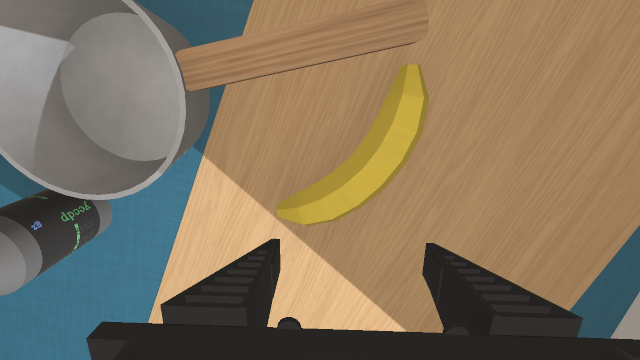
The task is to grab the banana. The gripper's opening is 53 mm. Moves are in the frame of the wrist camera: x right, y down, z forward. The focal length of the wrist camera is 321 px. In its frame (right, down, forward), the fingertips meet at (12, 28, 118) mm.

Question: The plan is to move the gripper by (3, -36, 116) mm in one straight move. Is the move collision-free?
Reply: No.

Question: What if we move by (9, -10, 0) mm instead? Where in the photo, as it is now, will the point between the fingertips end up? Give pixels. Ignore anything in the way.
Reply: (376, 229)

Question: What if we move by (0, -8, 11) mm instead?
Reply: (349, 230)

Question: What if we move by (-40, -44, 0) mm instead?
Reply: (244, 136)

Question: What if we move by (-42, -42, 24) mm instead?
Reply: (252, 148)

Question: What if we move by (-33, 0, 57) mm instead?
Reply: (280, 231)

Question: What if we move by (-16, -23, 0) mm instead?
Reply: (309, 195)
